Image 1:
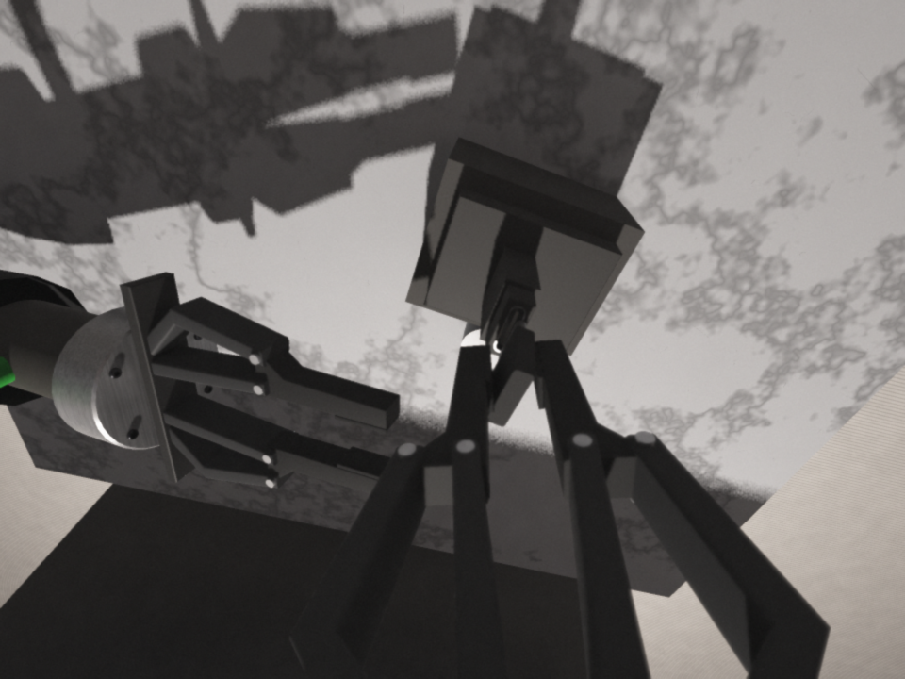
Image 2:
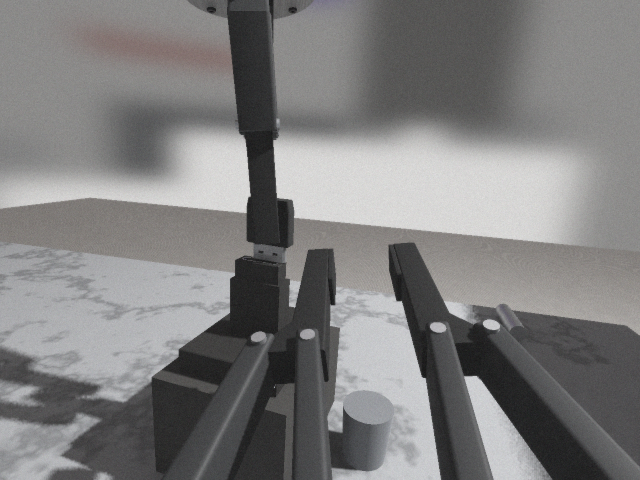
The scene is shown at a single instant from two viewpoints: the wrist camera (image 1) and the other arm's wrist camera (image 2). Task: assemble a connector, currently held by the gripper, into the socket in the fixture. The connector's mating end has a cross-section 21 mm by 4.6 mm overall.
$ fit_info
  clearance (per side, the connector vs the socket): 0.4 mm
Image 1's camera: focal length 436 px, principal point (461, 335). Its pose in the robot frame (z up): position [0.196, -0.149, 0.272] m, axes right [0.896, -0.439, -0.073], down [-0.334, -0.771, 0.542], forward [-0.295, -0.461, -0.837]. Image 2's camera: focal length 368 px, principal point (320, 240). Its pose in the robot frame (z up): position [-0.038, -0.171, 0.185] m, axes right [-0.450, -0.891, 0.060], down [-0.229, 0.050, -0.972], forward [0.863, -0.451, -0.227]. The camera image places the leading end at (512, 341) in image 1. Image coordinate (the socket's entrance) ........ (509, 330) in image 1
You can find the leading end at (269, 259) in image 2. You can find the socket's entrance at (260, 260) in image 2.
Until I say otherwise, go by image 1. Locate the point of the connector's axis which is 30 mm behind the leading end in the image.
(509, 387)
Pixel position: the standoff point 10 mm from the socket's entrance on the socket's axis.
(510, 344)
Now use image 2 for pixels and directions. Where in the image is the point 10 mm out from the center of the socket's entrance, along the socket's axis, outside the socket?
(261, 244)
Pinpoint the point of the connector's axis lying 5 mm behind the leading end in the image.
(269, 251)
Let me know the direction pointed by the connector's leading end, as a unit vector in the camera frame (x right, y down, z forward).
[-0.05, 0.96, 0.27]
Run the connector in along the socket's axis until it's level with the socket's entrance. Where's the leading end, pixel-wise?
(269, 260)
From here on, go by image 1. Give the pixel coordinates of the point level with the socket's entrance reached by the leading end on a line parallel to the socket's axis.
(512, 340)
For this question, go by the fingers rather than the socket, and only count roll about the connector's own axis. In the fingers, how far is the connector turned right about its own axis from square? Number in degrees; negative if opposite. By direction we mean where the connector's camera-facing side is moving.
27
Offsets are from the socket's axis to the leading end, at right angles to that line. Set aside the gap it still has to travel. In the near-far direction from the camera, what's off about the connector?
It's too far from the camera.
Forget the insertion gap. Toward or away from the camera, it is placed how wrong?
Too far away from the camera
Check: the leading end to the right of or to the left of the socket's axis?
Right
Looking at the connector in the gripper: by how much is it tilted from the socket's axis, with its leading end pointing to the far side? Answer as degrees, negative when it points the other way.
1
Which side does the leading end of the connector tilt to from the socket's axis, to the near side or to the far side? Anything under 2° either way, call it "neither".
neither
